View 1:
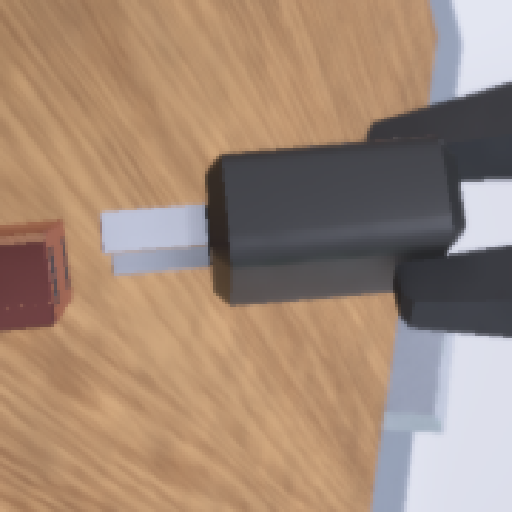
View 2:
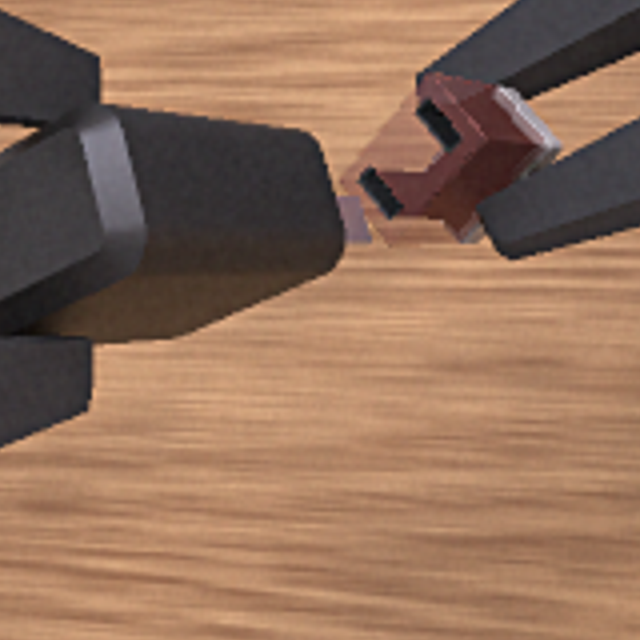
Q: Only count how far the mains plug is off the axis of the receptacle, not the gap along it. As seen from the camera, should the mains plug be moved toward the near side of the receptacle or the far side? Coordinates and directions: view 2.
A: near

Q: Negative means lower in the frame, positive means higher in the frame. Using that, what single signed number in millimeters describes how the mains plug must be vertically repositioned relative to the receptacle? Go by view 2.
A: +10.8 mm

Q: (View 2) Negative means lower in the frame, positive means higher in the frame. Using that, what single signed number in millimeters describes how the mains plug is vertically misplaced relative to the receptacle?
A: -10.8 mm

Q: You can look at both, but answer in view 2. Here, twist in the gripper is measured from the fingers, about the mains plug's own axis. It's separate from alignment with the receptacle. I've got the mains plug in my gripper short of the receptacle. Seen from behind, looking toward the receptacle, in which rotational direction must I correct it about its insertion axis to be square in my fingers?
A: Clockwise

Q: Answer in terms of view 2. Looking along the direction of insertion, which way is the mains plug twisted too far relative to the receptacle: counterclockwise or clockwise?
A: clockwise
